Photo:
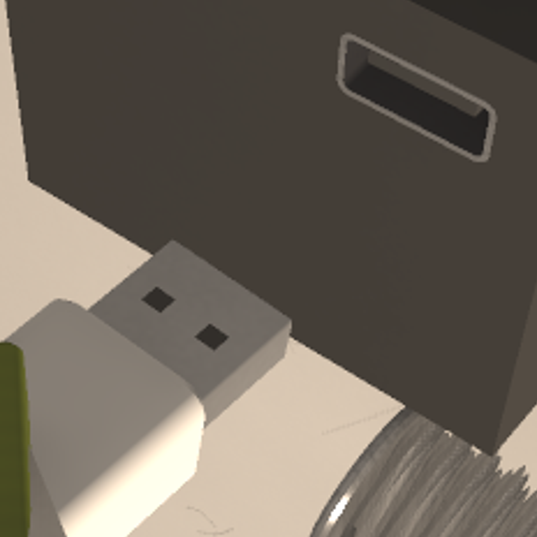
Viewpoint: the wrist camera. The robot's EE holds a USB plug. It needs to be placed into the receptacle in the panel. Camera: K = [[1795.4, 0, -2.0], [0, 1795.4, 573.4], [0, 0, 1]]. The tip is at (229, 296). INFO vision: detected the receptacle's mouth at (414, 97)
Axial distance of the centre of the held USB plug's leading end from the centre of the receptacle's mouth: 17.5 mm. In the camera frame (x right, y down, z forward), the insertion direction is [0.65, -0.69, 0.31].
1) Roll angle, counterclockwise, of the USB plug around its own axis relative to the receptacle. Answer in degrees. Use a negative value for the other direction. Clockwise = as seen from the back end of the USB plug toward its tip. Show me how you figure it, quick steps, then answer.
Across its tip, its midline runs from (170, 256) to (290, 338)
Matched to the receptacle, that would run from (170, 258) to (290, 336)
So it's rolled about 2° clockwise
Answer: -2

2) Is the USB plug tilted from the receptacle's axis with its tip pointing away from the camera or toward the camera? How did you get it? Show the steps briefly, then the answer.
If it were straight, the USB plug would be seen about 61° from end-on
It's seen about 55° from end-on
Its back end leans 61 - 55 = 6° toward the camera, so its tip points away from the camera
Answer: Away

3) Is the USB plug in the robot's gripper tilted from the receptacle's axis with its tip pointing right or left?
Right

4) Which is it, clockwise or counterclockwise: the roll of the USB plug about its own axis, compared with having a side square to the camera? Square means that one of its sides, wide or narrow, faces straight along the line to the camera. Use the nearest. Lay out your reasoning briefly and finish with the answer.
Across its tip, its midline runs from (170, 256) to (290, 338)
Square to the camera, that would run from (179, 237) to (279, 355)
So it's rolled about 25° counterclockwise
Answer: Counterclockwise

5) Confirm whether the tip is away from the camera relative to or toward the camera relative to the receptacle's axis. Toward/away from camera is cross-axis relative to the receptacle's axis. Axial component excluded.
Away

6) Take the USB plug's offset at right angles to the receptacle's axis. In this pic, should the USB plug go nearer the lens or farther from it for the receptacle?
Nearer

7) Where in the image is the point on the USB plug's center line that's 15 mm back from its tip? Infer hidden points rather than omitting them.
(101, 407)

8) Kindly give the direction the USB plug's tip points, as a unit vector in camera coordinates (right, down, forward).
[0.69, -0.61, 0.40]

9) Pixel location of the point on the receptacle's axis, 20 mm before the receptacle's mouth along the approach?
(252, 267)

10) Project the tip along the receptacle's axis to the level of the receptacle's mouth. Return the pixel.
(362, 156)

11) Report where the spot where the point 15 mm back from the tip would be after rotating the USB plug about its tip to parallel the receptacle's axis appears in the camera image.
(107, 425)

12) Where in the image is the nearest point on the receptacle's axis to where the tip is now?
(273, 245)
